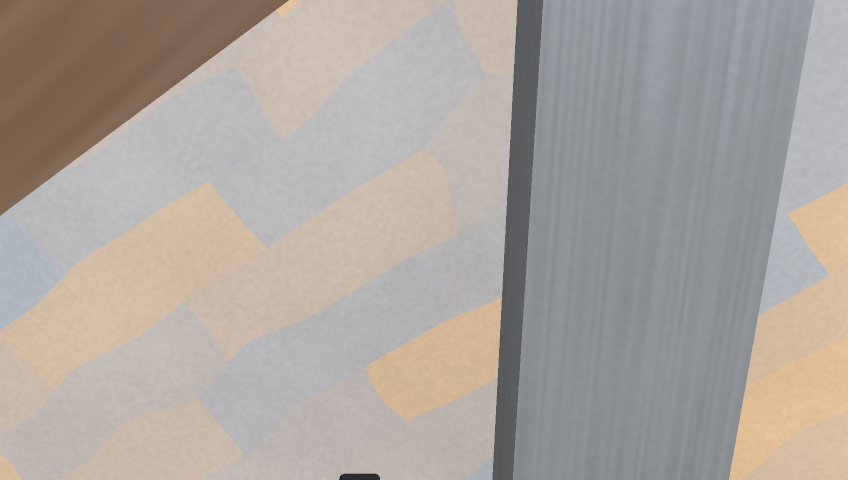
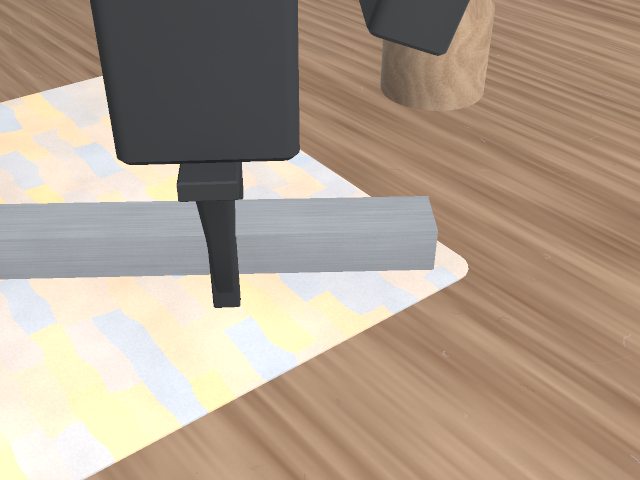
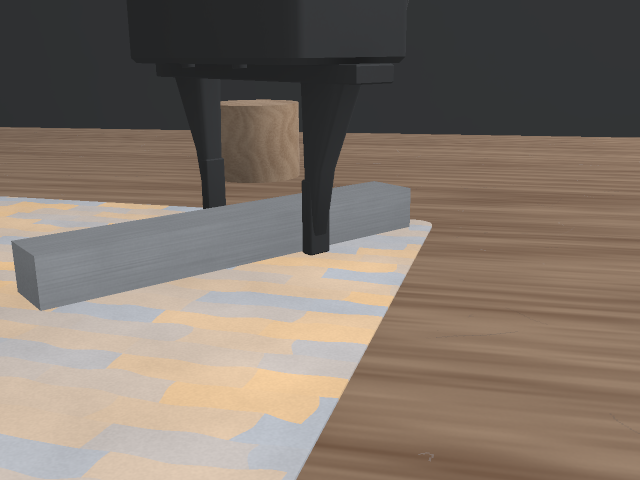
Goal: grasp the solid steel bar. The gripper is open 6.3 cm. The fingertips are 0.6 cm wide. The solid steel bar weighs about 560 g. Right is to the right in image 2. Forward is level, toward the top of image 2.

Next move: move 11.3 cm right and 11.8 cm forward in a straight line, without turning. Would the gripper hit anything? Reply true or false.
true
